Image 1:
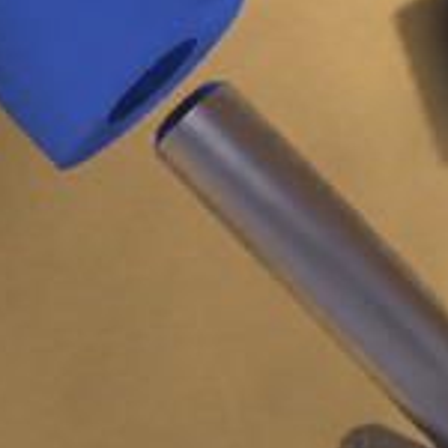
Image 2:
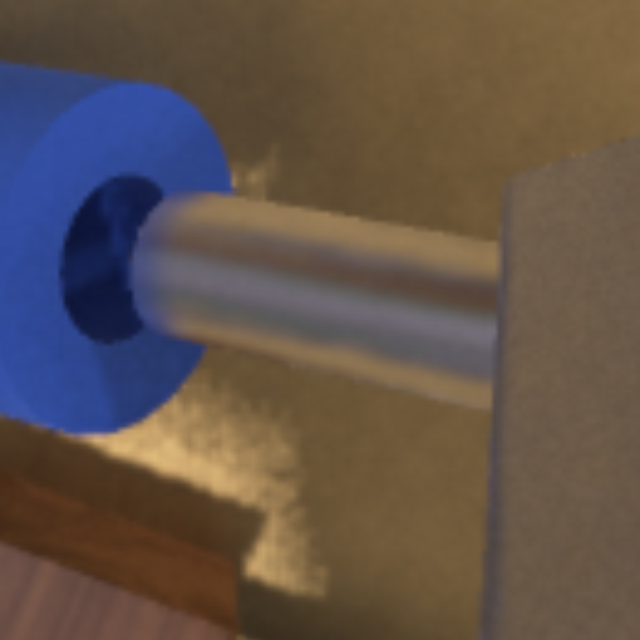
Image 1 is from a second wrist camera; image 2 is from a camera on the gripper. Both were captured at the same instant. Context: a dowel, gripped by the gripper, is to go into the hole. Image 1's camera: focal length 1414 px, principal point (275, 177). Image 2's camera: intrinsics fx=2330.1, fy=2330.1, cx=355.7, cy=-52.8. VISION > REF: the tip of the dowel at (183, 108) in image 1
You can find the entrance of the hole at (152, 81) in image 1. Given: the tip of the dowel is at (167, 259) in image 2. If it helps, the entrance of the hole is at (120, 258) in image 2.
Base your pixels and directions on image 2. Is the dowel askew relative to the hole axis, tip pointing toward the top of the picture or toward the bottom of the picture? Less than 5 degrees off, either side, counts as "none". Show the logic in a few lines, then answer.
Tip at (167, 259)
10 mm back along its center line: (315, 289)
If it were straight, that would be at (315, 290)
The difference has a component of 0.7 px toward the top of the picture
At about 20.24 px/mm, that's 0.7 / 20.24 = 0.0 mm
Its rear end leans asin(0.0 / 10) = 0° that way
Answer: none
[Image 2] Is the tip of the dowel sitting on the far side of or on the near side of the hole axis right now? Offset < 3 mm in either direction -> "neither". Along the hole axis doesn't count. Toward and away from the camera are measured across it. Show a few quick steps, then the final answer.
Image 2: tip at (167, 259), hole at (120, 258)
Image 1: tip at (183, 108), hole at (152, 81)
Let g be the gap along the axis, d the offset away from image 2's camera, and s the offset downward in image 2
s ≈ -0.5 mm
In image 2 it looks 2.4 mm out along the axis: 0.74 g + 0.67 d = 2.4
In image 1 it looks 3.0 mm out along the axis: 0.98 g + 0.16 d - 0.08 s = 3.0
Solving: g = 3.0 mm, d = 0.3 mm
Answer: neither
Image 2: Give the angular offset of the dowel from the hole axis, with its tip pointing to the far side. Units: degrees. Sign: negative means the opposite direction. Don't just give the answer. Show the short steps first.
If it were straight, the dowel would be seen about 49° from end-on
It's seen about 49° from end-on
Its rear end leans 49 - 49 = 0°
Answer: 0
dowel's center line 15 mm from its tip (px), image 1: (324, 254)
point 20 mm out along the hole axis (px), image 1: (340, 278)
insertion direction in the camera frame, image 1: [-0.69, -0.72, 0.07]
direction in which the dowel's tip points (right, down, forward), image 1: [-0.69, -0.72, 0.07]
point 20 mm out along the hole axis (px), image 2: (424, 323)
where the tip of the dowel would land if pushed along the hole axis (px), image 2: (126, 251)
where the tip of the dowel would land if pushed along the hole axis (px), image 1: (155, 79)
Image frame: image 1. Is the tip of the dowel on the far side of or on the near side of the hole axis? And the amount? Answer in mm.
0.5 mm to the far side
